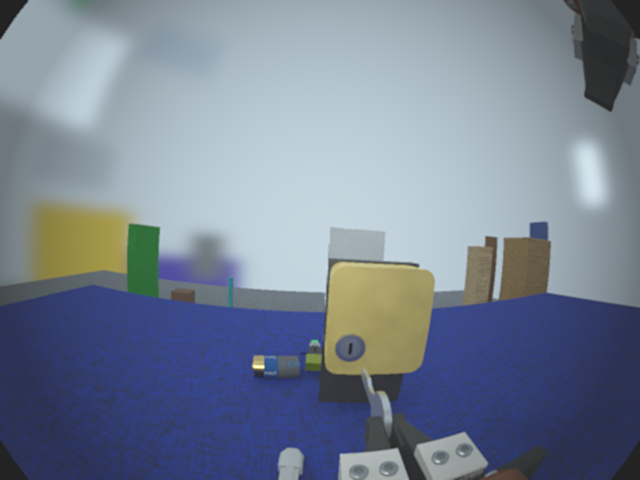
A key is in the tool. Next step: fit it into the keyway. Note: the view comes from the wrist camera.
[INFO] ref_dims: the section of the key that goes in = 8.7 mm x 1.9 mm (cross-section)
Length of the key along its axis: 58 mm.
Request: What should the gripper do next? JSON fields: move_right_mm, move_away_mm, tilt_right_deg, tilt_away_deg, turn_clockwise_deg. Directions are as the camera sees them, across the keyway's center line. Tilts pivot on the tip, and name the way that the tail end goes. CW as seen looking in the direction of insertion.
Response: {"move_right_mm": -4.2, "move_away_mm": -3.3, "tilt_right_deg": -1, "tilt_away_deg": 0, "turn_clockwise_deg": 3}
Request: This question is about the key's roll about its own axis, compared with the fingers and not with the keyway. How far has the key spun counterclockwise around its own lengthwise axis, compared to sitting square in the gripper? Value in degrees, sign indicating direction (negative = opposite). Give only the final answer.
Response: -1
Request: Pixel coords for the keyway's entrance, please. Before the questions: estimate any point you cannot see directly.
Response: x=350, y=348
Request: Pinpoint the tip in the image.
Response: x=363, y=370
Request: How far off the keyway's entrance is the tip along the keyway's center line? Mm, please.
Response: 27.8 mm
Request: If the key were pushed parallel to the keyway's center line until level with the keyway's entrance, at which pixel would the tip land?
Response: x=357, y=351
